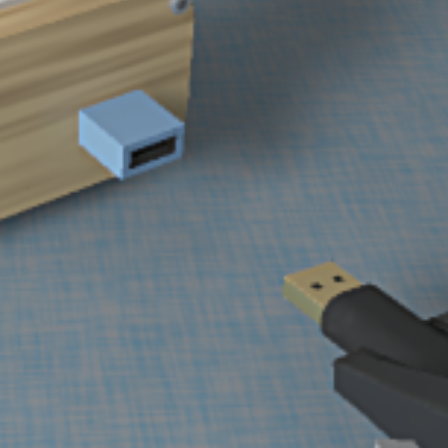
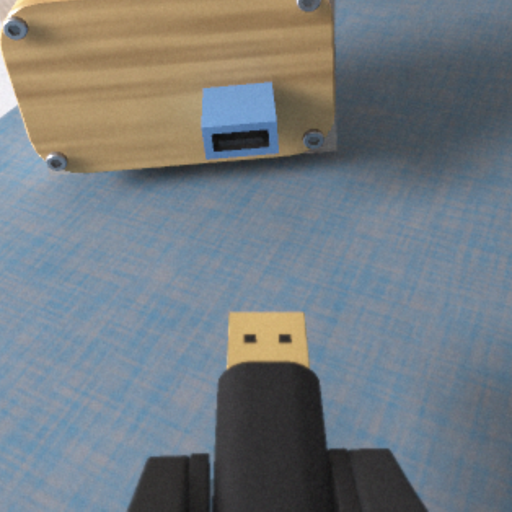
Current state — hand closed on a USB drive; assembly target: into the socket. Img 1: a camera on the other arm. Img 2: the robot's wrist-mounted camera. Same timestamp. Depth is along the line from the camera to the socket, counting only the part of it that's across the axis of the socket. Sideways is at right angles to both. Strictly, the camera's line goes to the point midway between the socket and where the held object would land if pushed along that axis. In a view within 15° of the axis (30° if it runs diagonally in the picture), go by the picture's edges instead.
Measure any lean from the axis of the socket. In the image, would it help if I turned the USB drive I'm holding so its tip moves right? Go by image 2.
No

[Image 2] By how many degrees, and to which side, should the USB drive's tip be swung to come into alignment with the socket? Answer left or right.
2 degrees, left

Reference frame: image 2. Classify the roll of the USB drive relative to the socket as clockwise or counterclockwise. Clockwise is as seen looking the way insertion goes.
clockwise

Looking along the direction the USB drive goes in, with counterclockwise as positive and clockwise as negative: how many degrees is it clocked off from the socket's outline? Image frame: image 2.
-4°

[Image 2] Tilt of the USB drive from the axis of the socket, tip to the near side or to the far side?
far side

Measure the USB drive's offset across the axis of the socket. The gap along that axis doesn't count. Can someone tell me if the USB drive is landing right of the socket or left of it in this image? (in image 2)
It's landing right of it.

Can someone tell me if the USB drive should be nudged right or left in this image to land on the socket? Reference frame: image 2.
It should be nudged left.

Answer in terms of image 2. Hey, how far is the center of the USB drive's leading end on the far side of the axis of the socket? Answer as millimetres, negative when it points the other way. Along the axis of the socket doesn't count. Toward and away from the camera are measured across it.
3

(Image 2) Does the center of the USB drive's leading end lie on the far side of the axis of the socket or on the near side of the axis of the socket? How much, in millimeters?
3 mm to the far side

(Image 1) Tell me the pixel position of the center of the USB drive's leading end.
[306, 277]

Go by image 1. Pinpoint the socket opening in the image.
[153, 152]

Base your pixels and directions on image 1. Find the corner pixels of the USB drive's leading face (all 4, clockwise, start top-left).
[283, 276], [331, 260], [328, 279], [281, 295]

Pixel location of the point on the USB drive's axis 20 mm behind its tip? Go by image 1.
[378, 331]

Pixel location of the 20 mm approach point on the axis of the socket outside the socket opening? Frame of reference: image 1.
[212, 200]

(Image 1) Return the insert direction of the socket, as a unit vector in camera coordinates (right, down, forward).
[-0.52, -0.42, 0.74]

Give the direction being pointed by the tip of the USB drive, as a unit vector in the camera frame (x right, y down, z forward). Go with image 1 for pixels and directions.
[-0.50, -0.35, 0.79]

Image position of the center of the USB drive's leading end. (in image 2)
[266, 321]

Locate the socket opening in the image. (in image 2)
[240, 140]

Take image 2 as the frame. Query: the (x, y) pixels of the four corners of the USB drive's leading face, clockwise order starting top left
[228, 310], [304, 310], [303, 331], [229, 331]

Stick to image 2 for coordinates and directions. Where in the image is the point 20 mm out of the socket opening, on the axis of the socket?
[243, 202]

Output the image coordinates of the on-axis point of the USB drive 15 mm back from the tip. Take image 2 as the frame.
[269, 401]

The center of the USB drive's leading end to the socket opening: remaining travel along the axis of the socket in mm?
46 mm

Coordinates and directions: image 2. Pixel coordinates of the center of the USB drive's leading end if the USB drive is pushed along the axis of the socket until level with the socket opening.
[254, 150]

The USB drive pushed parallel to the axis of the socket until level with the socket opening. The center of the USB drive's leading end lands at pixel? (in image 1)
[162, 159]
